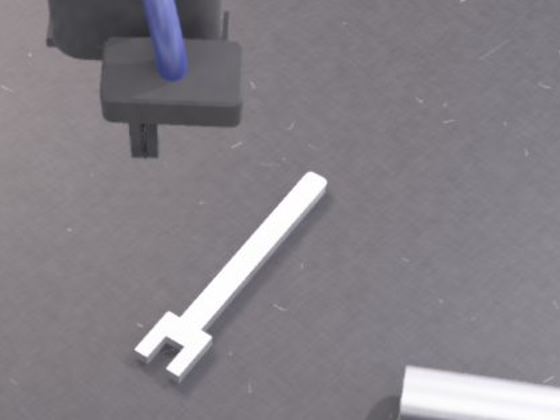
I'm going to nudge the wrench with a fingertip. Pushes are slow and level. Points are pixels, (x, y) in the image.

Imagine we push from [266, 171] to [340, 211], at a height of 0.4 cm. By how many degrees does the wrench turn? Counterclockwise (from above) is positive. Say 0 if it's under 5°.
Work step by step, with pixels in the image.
In the image, it goes mostly right.
The center of mass is at [233, 278].
The push's line passes above the center of mass.
Pushing right, above the center of mass, turns it clockwise.
Answer: -21
